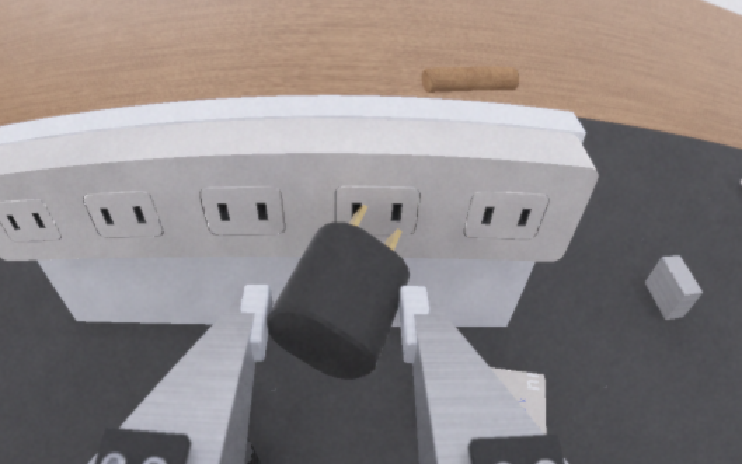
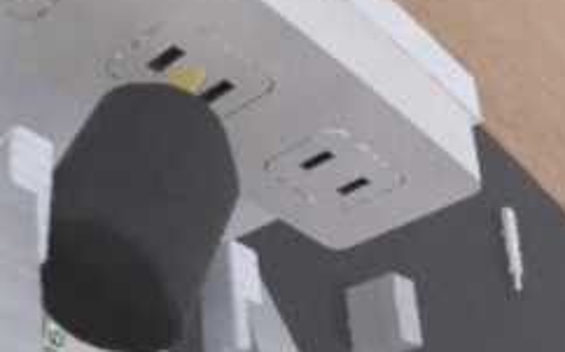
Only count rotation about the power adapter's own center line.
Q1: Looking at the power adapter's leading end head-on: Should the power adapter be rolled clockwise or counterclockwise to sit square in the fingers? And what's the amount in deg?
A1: 29.6° clockwise
